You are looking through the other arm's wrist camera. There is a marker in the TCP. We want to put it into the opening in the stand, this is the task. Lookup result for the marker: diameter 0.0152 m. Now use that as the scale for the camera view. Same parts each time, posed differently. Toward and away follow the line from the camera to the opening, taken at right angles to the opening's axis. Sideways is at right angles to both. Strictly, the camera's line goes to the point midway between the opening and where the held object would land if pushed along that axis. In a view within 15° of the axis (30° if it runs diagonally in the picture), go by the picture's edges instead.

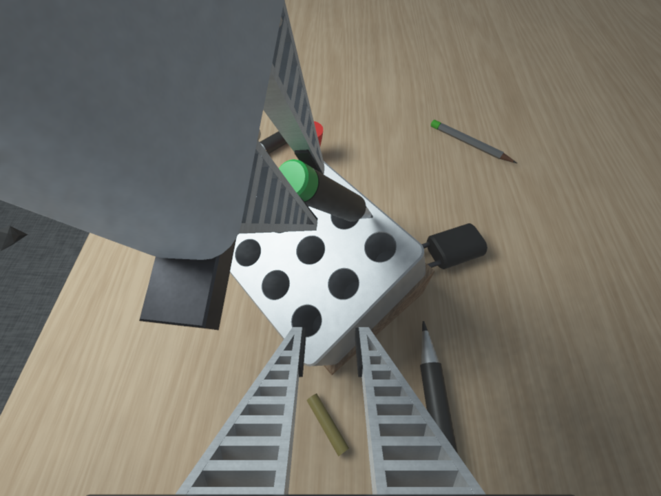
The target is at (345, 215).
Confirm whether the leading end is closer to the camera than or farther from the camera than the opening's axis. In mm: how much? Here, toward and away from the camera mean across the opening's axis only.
9.9 mm closer
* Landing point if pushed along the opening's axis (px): (372, 216)
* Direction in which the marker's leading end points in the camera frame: [0.43, 0.07, 0.90]

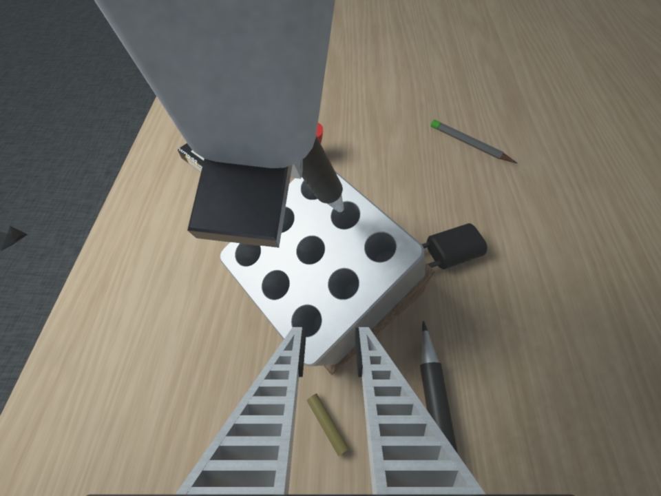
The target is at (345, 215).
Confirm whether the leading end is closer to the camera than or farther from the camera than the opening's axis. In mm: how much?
3.0 mm closer
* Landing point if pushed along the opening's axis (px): (346, 219)
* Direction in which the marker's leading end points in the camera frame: [0.27, 0.29, 0.92]

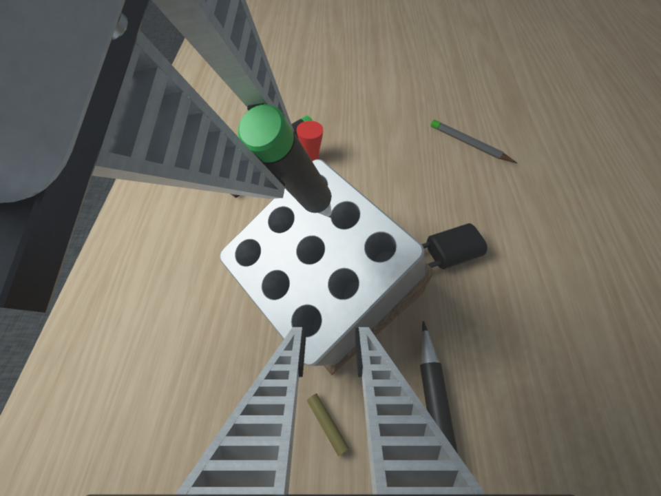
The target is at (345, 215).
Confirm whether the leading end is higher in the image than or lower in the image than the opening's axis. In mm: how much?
12.3 mm lower
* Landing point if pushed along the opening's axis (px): (342, 233)
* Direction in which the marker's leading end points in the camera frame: [0.22, 0.19, 0.96]

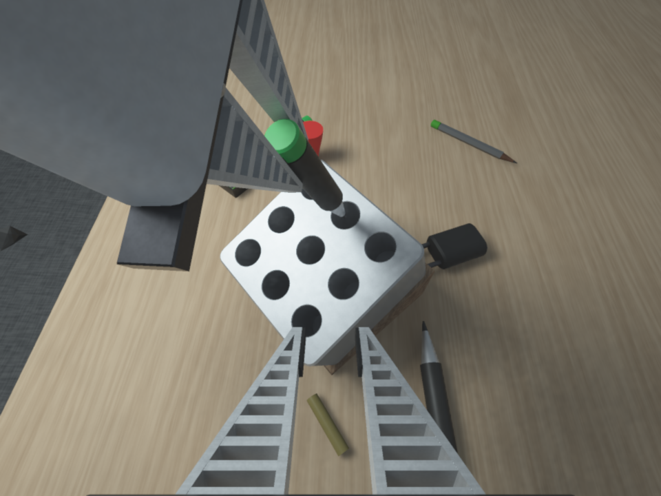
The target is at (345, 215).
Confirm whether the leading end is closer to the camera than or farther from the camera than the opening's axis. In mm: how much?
1.5 mm closer
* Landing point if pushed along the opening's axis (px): (345, 217)
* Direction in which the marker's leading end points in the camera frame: [0.30, 0.25, 0.92]

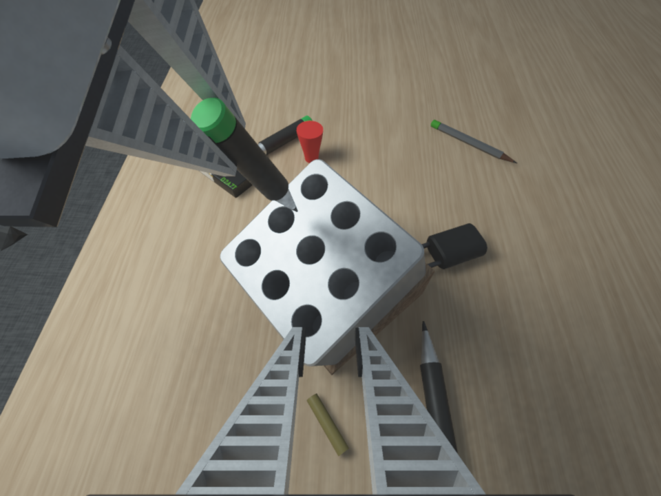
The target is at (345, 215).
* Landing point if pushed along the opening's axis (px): (303, 217)
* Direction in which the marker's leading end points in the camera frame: [0.27, 0.29, 0.92]

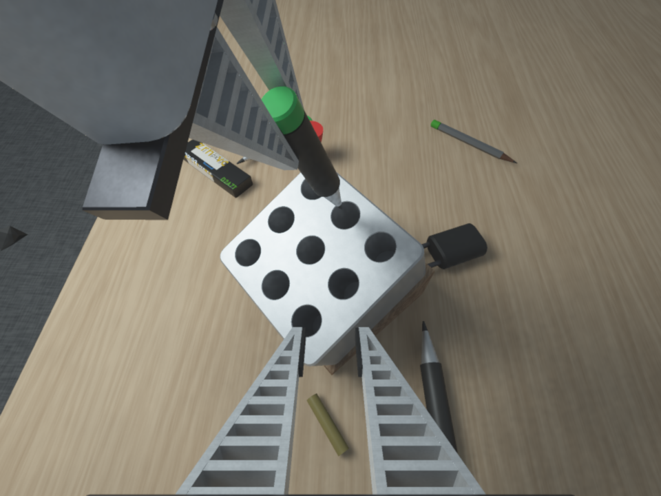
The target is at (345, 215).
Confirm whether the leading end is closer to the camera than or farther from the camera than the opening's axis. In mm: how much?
0.0 mm
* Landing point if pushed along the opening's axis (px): (345, 215)
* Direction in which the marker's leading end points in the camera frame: [0.27, 0.29, 0.92]

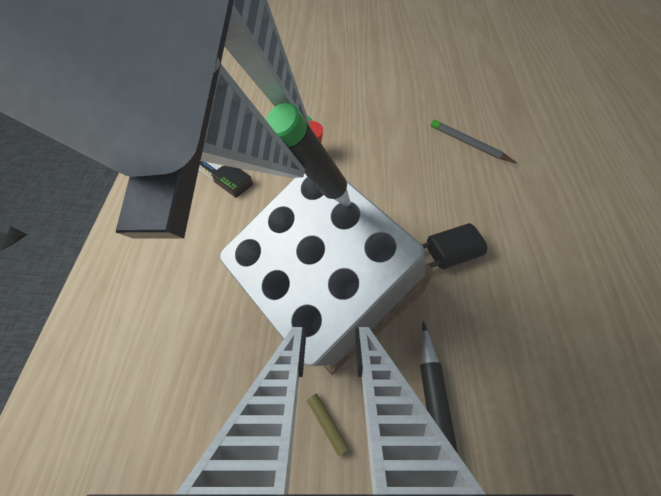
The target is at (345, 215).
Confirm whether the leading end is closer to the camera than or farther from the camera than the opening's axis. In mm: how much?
2.4 mm farther
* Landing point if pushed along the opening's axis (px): (351, 207)
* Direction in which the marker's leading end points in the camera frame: [0.34, 0.26, 0.90]
